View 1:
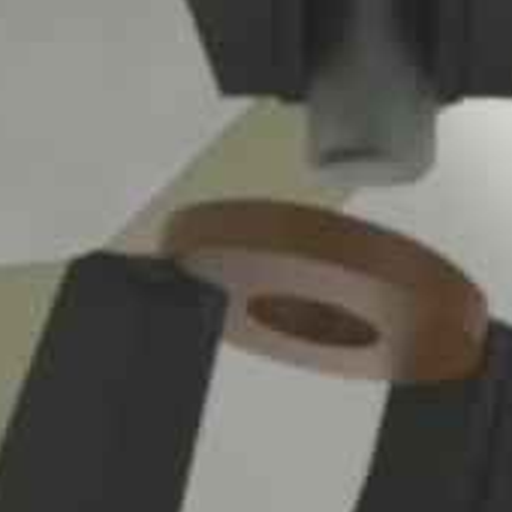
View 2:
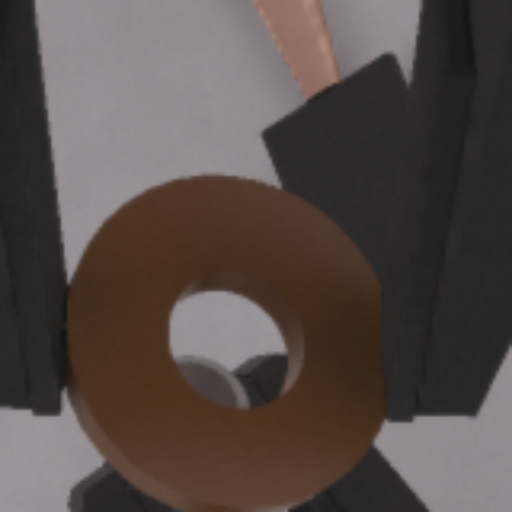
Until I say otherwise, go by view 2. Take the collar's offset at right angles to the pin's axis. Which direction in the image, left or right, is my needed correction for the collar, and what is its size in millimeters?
Left, 3.2 mm

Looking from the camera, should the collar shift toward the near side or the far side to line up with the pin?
Near side

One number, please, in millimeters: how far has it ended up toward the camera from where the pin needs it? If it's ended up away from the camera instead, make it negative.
-1.8 mm

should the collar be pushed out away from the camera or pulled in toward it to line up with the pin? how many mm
pulled in toward the camera, 1.8 mm

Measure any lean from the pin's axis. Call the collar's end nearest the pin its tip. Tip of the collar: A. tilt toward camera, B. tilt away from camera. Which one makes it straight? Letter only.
A

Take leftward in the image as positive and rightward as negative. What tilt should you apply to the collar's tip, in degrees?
-16°

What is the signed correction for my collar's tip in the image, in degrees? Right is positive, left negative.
16°
